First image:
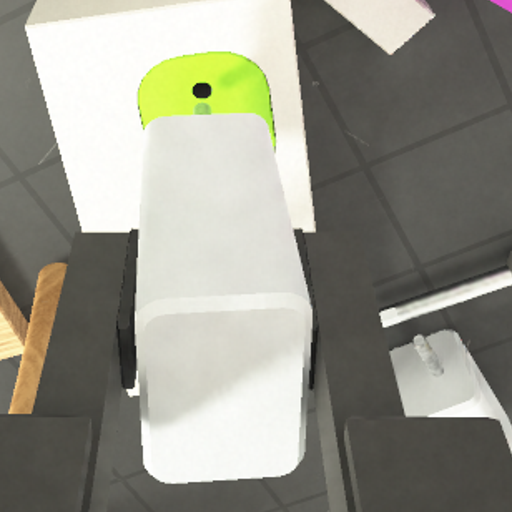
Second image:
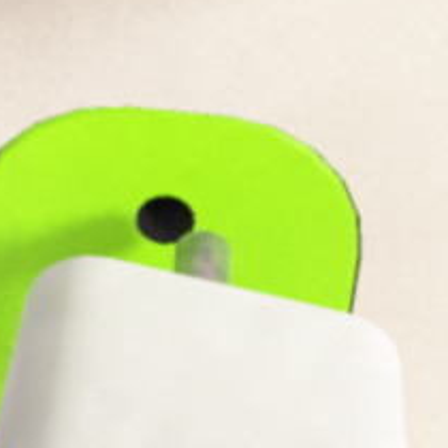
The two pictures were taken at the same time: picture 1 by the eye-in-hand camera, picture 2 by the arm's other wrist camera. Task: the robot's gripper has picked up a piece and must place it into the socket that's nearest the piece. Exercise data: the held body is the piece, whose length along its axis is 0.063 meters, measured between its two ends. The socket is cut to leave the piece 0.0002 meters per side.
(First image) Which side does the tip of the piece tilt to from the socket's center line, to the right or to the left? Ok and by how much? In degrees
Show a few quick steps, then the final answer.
Tip at (202, 143)
50 mm back along its center line: (218, 328)
If it were straight, that would be at (208, 333)
The difference has a component of 10.9 px to the right
At about 5.97 px/mm, that's 10.9 / 5.97 = 1.8 mm
Its back end leans asin(1.8 / 50) = 2° that way, so its tip points to the left
Answer: Left, 2 degrees

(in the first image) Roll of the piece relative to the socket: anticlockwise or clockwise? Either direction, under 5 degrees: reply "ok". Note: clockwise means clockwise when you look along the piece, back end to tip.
Clockwise

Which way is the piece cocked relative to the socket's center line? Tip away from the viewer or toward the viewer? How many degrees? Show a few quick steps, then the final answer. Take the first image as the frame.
If it were straight, the piece would be seen about 38° from end-on
It's seen about 37° from end-on
Its back end leans 38 - 37 = 1° toward the viewer, so its tip points away from the viewer
Answer: Away, 1 degree

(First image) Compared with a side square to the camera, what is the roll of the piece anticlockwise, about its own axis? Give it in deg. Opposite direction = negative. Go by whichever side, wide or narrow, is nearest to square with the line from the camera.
-3

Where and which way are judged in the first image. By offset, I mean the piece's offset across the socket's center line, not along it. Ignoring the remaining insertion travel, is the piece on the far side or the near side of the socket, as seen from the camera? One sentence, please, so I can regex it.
It is on the far side.

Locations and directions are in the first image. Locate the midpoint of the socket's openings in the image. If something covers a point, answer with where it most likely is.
(208, 123)

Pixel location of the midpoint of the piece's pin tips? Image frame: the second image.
(175, 344)

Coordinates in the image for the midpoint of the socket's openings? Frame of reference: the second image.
(154, 316)

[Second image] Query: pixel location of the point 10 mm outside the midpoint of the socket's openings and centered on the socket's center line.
(151, 398)

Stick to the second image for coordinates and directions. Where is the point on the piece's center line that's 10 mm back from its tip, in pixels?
(168, 432)

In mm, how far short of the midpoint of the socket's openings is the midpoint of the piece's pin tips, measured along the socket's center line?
5.3 mm

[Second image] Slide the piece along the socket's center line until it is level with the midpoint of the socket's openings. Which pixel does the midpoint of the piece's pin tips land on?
(176, 302)

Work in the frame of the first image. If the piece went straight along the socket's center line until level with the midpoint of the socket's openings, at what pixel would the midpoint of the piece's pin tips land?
(202, 129)

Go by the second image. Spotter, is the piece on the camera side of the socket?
Yes

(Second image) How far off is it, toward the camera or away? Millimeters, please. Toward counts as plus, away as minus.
+1.5 mm
